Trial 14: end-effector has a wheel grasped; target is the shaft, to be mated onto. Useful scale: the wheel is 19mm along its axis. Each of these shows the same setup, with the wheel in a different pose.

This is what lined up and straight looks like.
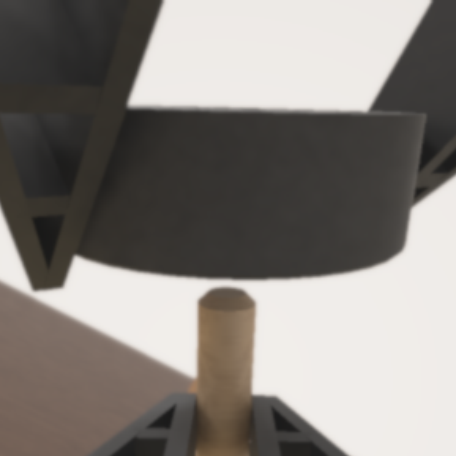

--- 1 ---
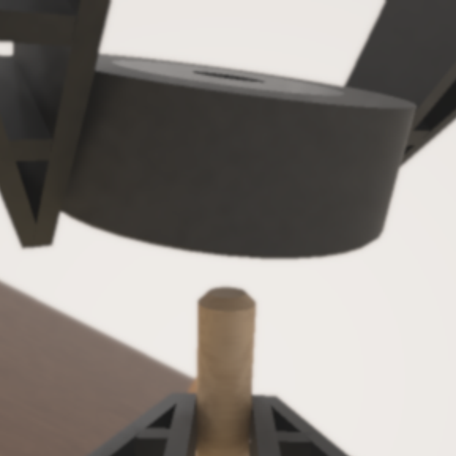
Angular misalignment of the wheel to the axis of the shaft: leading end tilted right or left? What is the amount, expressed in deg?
Left, 6°

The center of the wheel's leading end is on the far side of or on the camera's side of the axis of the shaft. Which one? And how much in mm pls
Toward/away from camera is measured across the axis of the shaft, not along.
Far side, 3.9 mm

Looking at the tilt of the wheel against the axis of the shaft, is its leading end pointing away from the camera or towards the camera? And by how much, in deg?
Away, 5°

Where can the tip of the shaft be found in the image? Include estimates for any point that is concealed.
x=227, y=292

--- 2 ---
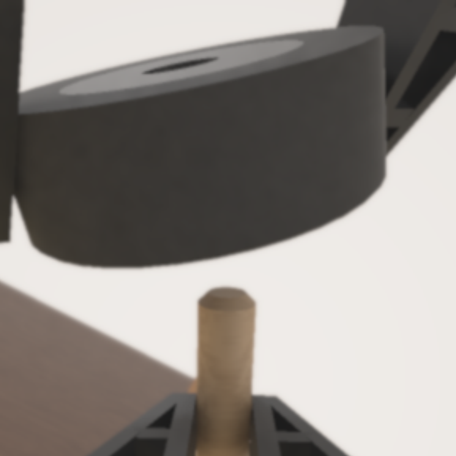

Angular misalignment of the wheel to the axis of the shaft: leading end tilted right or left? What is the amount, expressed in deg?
Right, 11°

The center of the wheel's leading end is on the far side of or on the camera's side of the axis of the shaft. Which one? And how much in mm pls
Camera's side, 0.5 mm

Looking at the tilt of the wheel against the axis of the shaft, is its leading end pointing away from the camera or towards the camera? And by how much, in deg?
Away, 8°

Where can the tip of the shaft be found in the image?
x=227, y=292

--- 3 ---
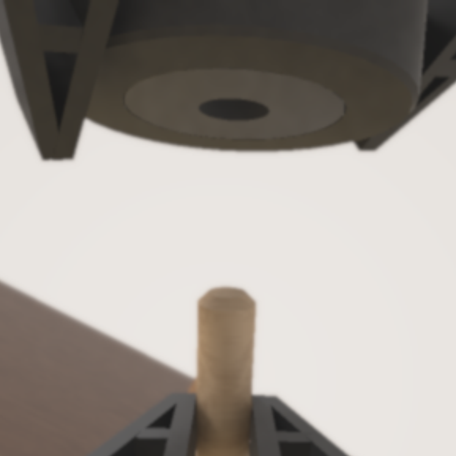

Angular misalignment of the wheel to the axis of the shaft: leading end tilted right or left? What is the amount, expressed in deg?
Left, 1°

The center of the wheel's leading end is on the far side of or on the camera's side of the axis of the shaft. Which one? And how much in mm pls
Far side, 5.0 mm

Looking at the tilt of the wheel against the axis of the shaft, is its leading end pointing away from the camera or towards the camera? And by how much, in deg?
Towards, 17°

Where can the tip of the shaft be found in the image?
x=227, y=292

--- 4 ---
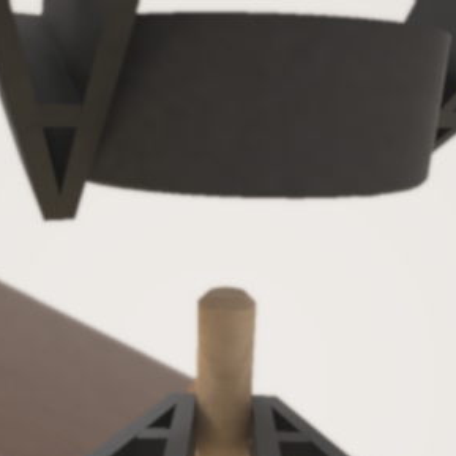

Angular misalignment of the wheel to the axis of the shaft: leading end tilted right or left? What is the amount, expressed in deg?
0°

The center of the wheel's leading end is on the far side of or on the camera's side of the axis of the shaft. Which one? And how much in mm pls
Far side, 1.7 mm

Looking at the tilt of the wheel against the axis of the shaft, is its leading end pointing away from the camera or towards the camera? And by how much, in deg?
0°

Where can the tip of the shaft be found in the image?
x=227, y=292

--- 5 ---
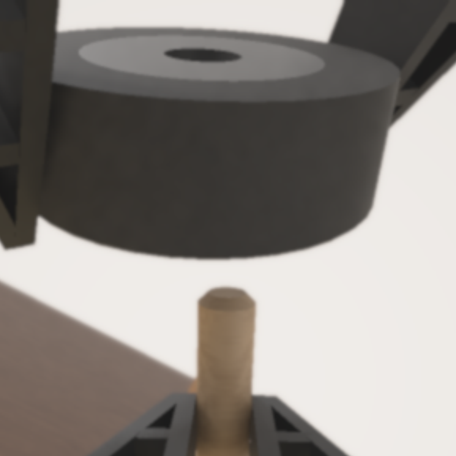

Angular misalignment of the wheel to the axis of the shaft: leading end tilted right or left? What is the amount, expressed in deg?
Left, 1°

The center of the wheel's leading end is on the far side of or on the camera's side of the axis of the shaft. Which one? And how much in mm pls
Far side, 2.7 mm

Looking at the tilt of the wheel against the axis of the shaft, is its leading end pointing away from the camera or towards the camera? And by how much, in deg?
Away, 12°

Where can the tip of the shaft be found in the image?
x=227, y=292

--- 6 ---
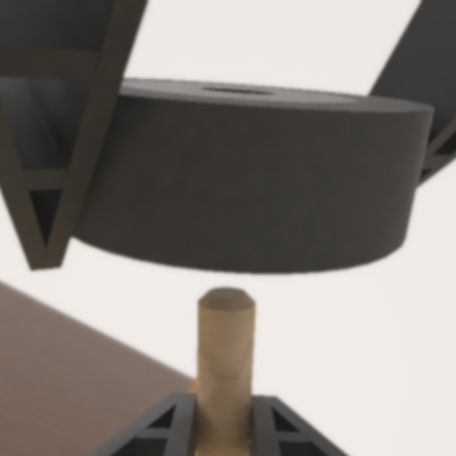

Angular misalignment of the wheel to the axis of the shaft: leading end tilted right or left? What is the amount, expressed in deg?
Left, 2°

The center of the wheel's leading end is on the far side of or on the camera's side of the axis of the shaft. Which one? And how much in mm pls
Far side, 0.2 mm

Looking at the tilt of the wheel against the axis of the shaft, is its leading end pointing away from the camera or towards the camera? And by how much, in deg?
Away, 3°

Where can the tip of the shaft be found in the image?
x=227, y=292

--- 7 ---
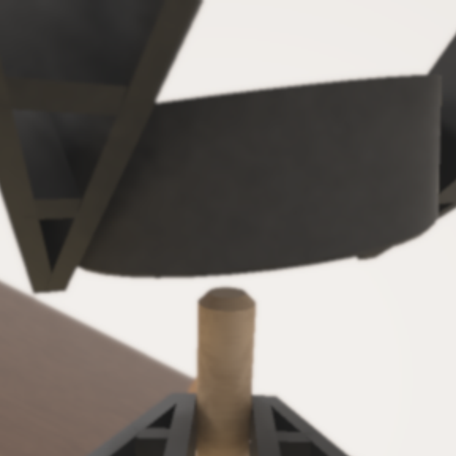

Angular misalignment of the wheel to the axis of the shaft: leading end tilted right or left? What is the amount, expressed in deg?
Right, 8°

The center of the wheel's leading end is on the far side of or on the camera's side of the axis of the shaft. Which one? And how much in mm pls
Camera's side, 4.2 mm

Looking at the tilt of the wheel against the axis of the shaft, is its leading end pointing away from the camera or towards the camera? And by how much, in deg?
Towards, 2°

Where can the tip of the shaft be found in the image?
x=227, y=292
